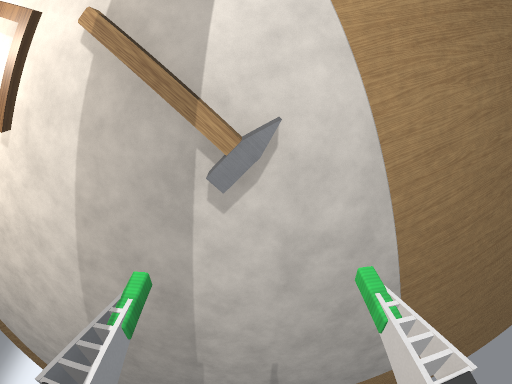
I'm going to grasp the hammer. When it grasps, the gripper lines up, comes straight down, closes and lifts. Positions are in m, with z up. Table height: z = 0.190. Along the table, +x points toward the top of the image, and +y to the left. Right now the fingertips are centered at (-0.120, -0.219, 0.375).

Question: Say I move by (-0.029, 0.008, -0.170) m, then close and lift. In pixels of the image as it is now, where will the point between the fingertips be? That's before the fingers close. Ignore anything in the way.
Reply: (243, 186)

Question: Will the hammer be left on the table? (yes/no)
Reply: yes
